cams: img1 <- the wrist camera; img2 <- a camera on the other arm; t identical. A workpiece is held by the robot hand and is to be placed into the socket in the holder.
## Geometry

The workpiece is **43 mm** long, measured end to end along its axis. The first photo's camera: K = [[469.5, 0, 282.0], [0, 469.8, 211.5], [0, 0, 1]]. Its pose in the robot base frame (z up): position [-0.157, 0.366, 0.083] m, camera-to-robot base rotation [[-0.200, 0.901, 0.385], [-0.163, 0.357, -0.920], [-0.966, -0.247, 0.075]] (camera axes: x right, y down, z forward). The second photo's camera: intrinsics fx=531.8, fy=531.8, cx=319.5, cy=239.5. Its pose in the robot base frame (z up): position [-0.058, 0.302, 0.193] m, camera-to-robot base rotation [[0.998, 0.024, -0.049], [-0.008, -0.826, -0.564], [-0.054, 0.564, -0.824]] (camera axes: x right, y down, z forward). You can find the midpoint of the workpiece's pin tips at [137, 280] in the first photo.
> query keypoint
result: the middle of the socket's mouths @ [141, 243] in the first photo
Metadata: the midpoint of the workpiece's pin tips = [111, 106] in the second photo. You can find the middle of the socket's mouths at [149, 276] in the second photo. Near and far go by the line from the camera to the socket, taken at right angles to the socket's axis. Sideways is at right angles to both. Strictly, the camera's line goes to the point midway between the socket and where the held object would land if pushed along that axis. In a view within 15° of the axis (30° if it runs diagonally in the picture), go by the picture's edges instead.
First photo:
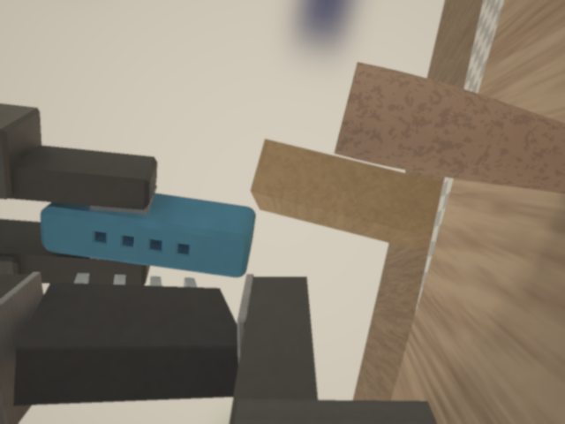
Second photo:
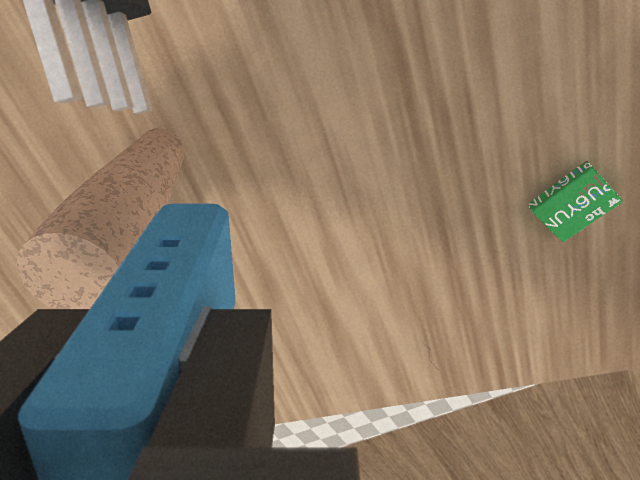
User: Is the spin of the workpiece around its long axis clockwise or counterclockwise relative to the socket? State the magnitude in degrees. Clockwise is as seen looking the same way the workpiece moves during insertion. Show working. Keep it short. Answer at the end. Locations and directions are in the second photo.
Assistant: Across its tip, its midline runs from [104, 108] to [119, 104]
Matched to the socket, that would run from [103, 108] to [119, 105]
So it's rolled about 1° clockwise
Answer: 1° clockwise
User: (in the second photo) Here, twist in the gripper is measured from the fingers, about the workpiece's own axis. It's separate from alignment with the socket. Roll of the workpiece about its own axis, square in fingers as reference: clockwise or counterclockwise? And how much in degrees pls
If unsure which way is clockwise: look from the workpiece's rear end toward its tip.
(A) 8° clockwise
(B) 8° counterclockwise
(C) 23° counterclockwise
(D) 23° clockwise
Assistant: A
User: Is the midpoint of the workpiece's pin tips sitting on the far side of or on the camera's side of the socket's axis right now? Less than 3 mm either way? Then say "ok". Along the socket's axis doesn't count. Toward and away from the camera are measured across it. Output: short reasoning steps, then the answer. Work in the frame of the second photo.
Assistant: The second photo: tip at [111, 106], socket at [149, 276]
The first photo: tip at [137, 280], socket at [141, 243]
Let g be the gap along the axis, d the offset away from the second photo's camera, and s the offset to the right in the second photo
s ≈ -1.3 mm
In the second photo it looks 25.1 mm out along the axis: 0.88 g + 0.48 d = 25.1
In the first photo it looks 7.7 mm out along the axis: 0.53 g - 0.63 d + 0.57 s = 7.7
Solving: g = 24.6 mm, d = 7.3 mm
Answer: far side
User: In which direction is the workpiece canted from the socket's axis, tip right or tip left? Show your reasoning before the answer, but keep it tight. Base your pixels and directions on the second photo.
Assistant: Tip at [111, 106]
10 mm back along its center line: [91, 36]
If it were straight, that would be at [99, 33]
The difference has a component of 8.9 px left
At about 7.68 px/mm, that's 8.9 / 7.68 = 1.2 mm
Its rear end leans asin(1.2 / 10) = 7° that way, so its tip points right
Answer: right
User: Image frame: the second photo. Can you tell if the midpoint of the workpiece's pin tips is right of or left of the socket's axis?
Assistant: left
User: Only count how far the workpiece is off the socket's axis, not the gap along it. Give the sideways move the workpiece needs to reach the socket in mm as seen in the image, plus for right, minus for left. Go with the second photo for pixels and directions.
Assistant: +1.3 mm
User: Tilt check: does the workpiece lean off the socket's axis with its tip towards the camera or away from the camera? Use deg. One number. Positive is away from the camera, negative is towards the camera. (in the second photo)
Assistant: -20
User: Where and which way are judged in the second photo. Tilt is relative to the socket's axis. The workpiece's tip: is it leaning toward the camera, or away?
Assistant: toward
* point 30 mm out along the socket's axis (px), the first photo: [101, 303]
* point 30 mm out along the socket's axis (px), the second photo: [116, 75]
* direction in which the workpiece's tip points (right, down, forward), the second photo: [0.23, 0.96, 0.16]
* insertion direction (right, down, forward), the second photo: [0.00, 0.90, 0.44]
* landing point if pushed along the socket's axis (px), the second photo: [137, 256]
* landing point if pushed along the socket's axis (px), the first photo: [164, 235]
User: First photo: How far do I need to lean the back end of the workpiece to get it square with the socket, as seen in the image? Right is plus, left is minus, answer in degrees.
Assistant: -9°
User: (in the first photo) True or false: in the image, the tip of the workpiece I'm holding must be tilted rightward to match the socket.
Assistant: True
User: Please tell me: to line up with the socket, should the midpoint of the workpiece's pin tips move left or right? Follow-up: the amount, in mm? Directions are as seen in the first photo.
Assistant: 4.1 mm left
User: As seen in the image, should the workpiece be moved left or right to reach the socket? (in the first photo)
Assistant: Left
